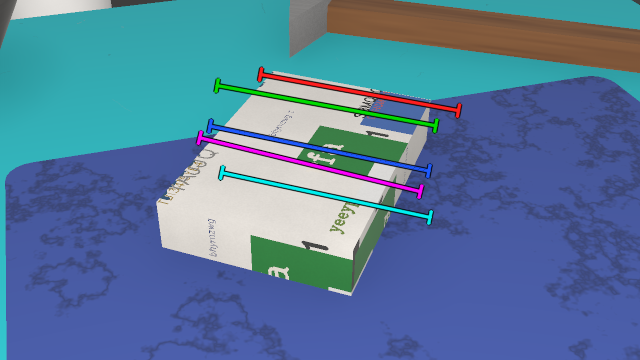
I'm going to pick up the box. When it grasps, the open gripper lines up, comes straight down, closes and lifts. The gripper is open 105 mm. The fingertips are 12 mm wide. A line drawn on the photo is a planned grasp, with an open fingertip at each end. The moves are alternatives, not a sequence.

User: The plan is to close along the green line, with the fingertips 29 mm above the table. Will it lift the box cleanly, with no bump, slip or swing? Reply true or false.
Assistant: false

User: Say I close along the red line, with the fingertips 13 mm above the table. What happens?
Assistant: The fingers miss it, and close on air.

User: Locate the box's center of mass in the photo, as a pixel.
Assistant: (306, 167)
